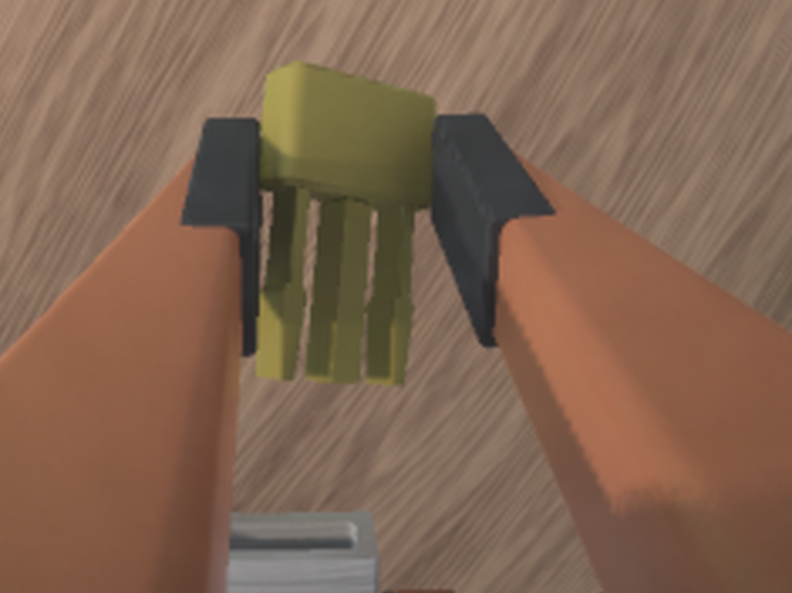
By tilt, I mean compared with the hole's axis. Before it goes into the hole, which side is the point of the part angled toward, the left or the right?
It's angled toward the left.
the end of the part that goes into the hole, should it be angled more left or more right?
right
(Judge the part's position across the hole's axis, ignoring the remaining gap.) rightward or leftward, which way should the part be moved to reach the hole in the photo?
leftward
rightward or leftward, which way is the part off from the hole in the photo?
rightward
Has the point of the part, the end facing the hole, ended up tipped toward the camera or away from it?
Toward the camera
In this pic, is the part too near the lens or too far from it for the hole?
Too far
